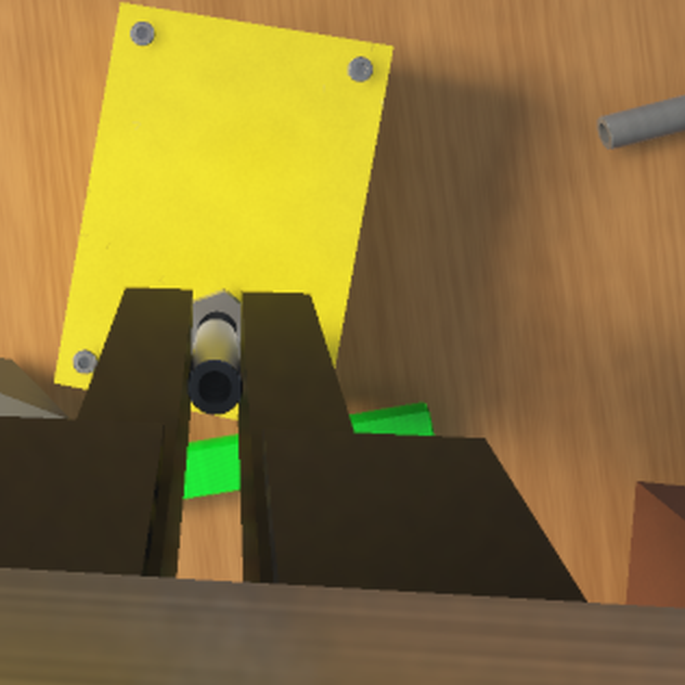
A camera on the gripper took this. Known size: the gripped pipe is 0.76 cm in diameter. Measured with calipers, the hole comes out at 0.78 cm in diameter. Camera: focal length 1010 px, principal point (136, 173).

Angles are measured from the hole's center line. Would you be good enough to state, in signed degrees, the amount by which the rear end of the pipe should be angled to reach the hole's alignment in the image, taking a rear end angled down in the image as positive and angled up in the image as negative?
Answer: +2°
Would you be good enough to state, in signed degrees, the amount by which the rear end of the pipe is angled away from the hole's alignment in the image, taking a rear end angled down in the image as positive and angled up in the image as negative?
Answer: -2°
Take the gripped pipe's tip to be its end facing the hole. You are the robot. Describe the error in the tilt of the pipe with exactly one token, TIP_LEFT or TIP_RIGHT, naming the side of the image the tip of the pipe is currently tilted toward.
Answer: TIP_LEFT
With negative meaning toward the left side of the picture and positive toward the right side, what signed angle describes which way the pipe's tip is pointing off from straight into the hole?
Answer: -2°
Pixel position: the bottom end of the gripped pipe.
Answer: (216, 339)
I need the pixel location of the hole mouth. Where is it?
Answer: (217, 331)
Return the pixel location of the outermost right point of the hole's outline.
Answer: (237, 331)
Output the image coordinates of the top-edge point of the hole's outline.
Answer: (217, 311)
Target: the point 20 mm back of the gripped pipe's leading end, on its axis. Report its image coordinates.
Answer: (215, 356)
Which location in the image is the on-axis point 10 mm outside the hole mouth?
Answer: (215, 340)
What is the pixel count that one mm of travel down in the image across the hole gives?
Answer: 5.2
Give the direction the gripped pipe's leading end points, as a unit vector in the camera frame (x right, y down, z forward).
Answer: [0.08, 0.03, 1.00]
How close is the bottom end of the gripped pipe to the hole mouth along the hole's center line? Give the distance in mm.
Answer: Hard to tell when looking along the axis: probably 0 to 14 mm. A look from the side would settle it.
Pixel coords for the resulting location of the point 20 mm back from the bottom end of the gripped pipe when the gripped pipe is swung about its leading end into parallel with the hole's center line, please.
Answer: (211, 360)
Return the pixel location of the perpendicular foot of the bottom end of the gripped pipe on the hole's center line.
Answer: (215, 339)
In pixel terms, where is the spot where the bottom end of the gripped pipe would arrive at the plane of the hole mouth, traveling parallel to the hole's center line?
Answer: (217, 331)
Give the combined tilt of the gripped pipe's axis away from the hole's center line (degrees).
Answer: 3
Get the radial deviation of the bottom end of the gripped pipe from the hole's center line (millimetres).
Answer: 0.0
